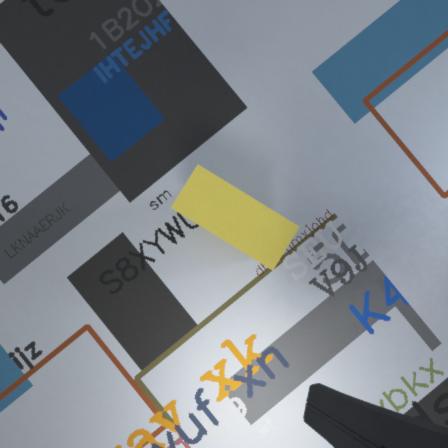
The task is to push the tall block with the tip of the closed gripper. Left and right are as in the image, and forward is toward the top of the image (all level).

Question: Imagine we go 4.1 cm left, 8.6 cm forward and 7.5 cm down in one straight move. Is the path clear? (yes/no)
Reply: no
